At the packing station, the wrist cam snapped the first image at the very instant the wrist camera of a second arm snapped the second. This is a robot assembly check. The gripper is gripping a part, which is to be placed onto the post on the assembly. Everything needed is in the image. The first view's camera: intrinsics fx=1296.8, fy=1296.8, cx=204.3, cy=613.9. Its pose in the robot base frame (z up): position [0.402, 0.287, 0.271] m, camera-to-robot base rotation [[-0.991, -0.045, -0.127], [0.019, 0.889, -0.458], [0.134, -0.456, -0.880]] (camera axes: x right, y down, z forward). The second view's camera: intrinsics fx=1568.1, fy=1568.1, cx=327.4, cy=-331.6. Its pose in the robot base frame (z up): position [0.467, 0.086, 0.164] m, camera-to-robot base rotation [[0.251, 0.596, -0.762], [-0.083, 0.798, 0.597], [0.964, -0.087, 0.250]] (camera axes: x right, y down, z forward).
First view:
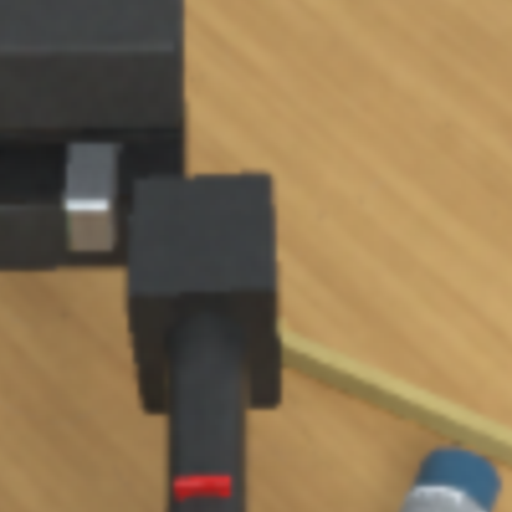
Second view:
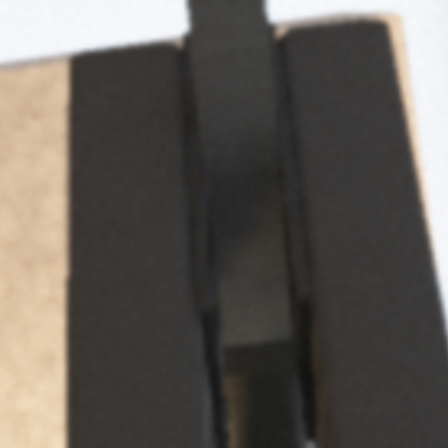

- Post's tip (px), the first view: [89, 230]
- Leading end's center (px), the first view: [206, 237]
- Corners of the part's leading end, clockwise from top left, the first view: [129, 176], [273, 168], [277, 292], [146, 299]
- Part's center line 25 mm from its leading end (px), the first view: [207, 463]
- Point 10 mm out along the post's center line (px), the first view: [83, 312]
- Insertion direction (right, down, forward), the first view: [0.00, -0.84, 0.55]
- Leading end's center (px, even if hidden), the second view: [252, 225]
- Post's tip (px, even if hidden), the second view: [256, 323]
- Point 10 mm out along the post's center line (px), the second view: [262, 388]
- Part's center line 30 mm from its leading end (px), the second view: [268, 404]
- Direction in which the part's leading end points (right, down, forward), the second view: [-0.02, -0.80, -0.59]
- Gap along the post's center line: 1 mm
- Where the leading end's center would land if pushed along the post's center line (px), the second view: [251, 215]
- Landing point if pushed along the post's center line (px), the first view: [206, 226]
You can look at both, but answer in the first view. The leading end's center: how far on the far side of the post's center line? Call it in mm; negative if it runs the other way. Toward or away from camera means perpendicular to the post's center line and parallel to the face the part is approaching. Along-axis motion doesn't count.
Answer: -1
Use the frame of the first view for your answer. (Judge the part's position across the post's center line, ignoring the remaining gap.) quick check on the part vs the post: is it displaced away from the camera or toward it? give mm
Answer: toward the camera, 1 mm
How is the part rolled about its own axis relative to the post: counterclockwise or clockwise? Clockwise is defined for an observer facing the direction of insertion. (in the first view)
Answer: Counterclockwise
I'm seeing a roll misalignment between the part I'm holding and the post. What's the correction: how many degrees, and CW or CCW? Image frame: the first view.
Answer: 4° CW
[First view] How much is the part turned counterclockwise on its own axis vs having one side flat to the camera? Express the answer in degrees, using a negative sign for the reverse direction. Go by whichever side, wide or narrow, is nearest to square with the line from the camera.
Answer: 4
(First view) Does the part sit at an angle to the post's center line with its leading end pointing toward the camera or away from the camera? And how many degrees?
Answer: 0°
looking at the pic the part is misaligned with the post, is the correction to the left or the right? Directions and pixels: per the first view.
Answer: to the left
